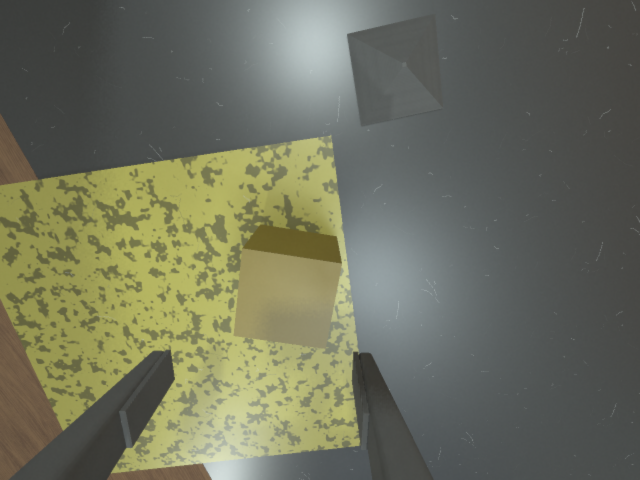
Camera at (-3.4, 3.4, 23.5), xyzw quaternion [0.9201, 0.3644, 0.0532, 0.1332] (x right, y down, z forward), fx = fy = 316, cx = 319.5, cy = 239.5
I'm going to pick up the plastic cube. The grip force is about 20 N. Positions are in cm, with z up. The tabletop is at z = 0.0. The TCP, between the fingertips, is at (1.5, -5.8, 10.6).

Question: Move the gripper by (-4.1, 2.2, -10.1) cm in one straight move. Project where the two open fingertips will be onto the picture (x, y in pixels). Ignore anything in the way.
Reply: (206, 224) and (321, 225)

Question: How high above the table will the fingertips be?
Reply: 0.5 cm

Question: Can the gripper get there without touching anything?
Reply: No
